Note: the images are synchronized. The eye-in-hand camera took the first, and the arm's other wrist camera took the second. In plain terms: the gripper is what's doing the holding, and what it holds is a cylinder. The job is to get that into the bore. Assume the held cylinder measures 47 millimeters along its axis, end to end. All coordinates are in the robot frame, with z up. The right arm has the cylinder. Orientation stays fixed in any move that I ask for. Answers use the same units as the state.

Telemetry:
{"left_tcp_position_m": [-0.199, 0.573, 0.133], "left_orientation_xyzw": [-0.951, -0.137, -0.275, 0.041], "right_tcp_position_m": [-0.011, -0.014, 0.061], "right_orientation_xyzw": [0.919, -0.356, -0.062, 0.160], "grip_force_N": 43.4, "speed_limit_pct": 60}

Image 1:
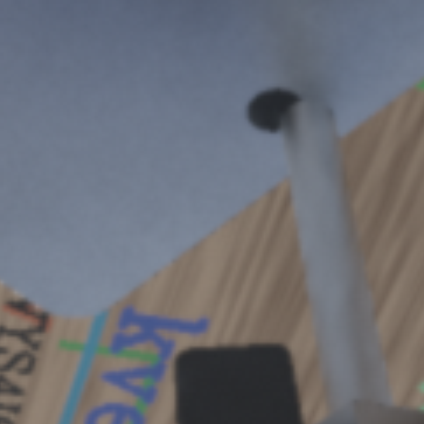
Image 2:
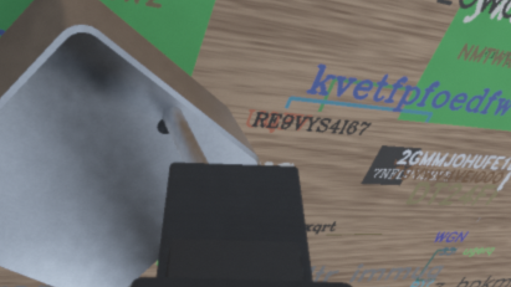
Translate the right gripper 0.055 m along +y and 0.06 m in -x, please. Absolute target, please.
[-0.071, 0.041, 0.061]
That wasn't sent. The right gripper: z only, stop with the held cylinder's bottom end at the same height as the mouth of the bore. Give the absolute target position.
[-0.011, -0.014, 0.061]
